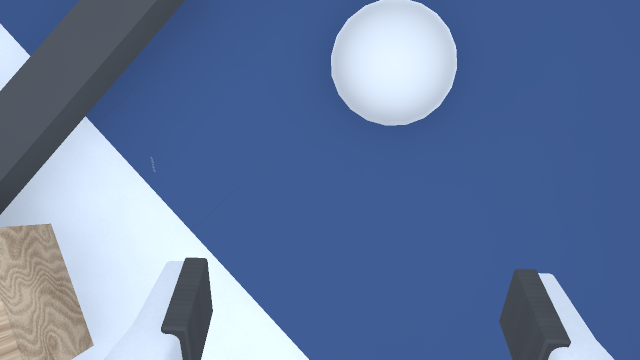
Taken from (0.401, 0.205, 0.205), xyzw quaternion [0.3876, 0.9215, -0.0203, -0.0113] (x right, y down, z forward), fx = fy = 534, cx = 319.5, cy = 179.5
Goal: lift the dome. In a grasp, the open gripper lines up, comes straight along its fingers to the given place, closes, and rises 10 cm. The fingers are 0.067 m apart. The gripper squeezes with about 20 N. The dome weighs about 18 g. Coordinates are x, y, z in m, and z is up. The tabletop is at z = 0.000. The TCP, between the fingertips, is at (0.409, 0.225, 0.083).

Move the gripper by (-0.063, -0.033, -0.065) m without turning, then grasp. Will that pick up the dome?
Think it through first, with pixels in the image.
Open fingertips: (308, 63) and (497, 70)
Their height above the table: 0.018 m
Way in: clear.
The fingers overlap it by 0.006 m from their tips.
They meet a corner or a slope.
That's too steep for friction to hold.
Answer: No
